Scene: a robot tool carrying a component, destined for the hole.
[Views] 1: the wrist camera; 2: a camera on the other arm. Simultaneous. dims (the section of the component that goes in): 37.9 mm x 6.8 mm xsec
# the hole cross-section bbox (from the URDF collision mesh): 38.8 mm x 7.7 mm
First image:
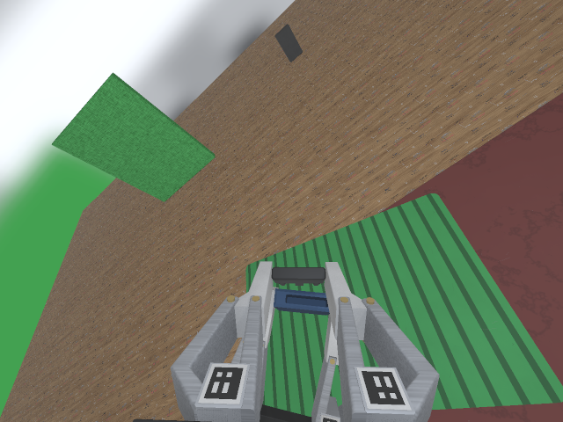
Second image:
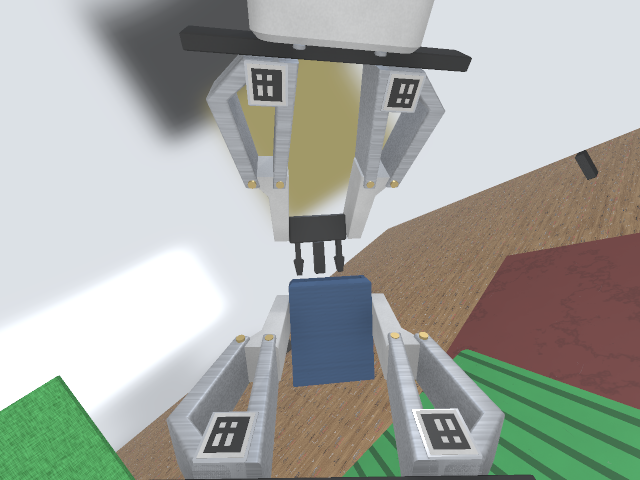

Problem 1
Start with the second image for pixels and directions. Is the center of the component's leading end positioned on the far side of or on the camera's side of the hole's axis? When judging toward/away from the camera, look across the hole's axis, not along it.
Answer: far side

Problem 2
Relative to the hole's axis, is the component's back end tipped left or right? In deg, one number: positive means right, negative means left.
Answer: -1

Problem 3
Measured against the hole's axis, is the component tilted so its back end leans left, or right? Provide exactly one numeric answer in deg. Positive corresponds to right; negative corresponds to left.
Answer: -1

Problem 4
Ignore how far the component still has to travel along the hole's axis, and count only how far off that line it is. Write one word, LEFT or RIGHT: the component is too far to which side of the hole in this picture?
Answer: LEFT

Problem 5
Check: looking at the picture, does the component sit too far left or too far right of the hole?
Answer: Too far left

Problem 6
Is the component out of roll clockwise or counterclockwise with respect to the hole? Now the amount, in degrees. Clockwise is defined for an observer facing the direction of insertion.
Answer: counterclockwise, 4°

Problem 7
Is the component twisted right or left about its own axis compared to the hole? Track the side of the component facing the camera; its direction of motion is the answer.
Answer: right

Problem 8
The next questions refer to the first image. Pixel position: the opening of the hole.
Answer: x=306, y=300

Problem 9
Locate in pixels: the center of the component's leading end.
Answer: x=299, y=281

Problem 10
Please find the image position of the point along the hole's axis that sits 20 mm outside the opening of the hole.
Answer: x=307, y=298

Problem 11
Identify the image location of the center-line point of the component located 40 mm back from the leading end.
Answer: x=298, y=273

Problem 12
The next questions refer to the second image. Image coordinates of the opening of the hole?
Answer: x=333, y=278

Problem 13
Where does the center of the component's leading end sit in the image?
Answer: x=319, y=272

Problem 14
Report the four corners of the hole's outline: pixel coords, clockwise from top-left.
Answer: x=304, y=279, x=359, y=275, x=362, y=277, x=304, y=281

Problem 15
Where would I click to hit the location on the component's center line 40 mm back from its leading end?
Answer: x=316, y=218

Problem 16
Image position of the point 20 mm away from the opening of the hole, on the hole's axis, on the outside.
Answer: x=331, y=249

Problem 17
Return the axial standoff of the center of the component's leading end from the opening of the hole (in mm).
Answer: 1.6 mm

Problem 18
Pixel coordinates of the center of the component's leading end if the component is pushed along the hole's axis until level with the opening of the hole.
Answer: x=320, y=274

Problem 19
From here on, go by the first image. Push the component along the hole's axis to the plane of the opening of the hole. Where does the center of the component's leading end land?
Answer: x=299, y=282
